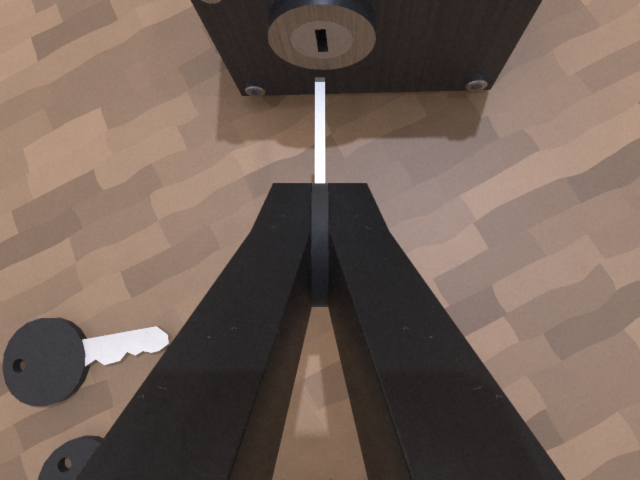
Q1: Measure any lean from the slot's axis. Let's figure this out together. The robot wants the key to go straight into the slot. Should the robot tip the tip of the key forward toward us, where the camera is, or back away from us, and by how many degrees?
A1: Forward toward us, 3 degrees.
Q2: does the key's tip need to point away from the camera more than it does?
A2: no
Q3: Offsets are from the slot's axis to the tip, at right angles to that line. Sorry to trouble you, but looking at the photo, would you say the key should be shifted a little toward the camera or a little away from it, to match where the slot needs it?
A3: away
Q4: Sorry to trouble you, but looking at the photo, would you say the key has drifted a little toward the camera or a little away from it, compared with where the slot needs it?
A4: toward
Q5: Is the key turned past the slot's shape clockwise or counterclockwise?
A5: clockwise
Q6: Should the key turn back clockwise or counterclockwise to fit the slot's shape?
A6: counterclockwise
